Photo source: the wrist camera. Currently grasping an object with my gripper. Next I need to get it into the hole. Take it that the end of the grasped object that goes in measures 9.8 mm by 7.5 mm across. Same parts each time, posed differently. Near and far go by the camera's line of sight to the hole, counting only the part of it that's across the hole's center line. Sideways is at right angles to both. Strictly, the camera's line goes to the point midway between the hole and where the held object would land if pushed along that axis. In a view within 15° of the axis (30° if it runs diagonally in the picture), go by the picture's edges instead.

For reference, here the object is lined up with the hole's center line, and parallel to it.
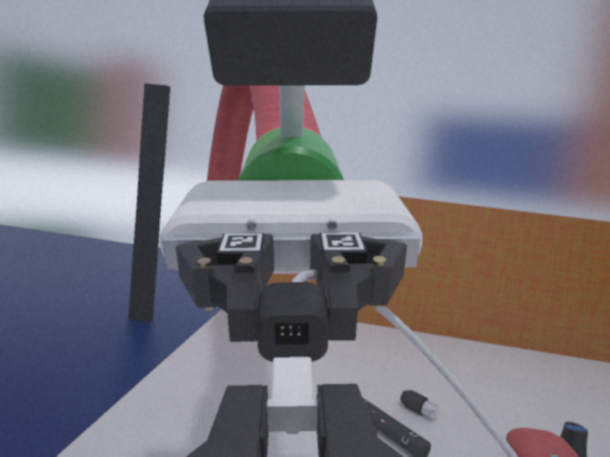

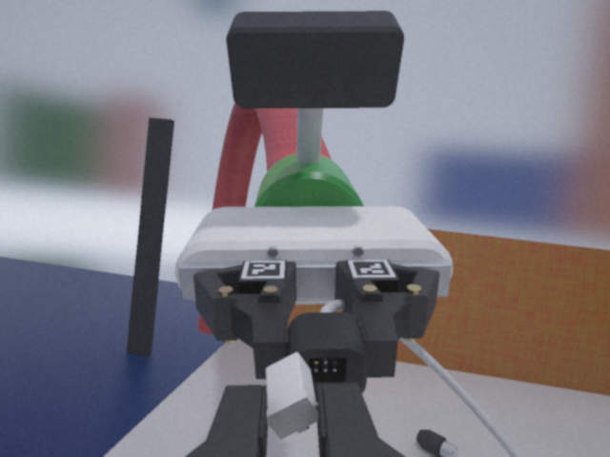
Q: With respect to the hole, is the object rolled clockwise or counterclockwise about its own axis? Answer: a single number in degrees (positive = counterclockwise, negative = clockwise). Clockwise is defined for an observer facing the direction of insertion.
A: 29.3
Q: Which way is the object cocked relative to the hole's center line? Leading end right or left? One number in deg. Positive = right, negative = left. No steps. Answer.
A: -4.2
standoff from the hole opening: 0.6 mm

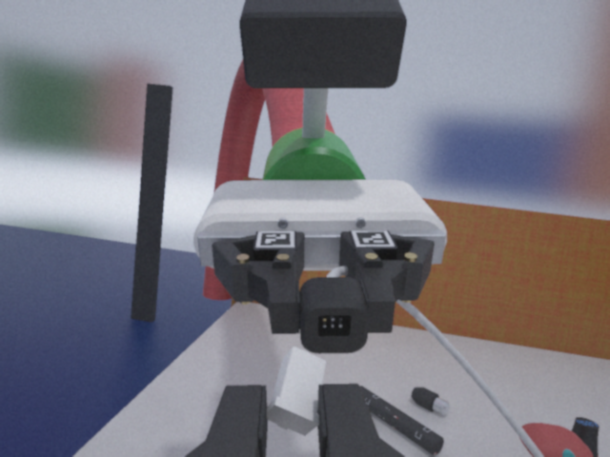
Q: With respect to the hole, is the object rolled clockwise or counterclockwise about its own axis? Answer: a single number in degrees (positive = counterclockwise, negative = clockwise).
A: -26.1
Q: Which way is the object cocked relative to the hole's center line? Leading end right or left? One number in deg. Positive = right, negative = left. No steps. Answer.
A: 14.5
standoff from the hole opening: 21.0 mm

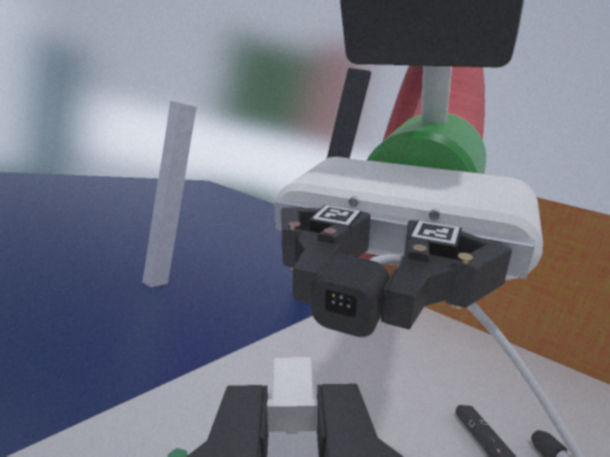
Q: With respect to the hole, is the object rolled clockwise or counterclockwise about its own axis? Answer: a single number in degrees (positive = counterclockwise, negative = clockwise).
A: 0.0
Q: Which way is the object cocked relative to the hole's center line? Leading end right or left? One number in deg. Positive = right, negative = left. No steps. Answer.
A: -22.8
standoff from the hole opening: 25.8 mm

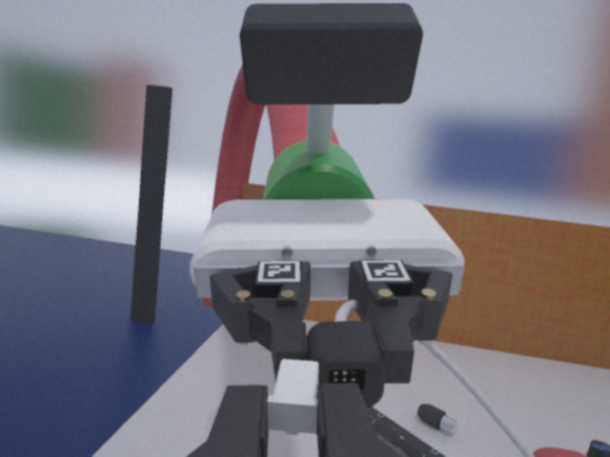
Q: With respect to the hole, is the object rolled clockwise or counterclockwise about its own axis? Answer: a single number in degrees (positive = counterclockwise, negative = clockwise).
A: 0.0
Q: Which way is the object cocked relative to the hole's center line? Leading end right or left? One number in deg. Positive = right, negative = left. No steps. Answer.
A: 6.8
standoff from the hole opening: 2.3 mm

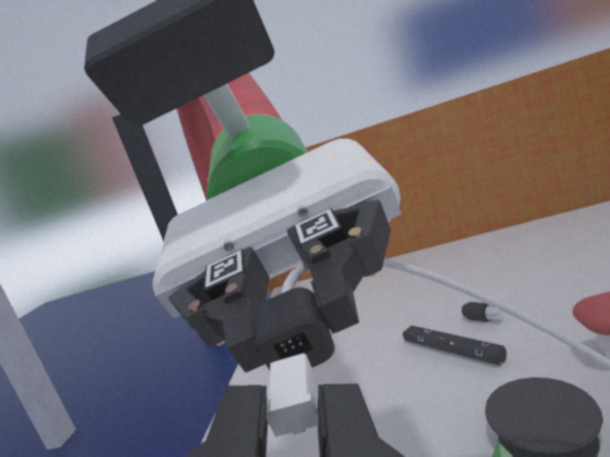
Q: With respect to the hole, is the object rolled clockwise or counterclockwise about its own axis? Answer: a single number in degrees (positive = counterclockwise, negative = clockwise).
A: -4.8
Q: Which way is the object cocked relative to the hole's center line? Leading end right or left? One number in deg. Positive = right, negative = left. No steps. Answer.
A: 6.7
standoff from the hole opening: 11.9 mm
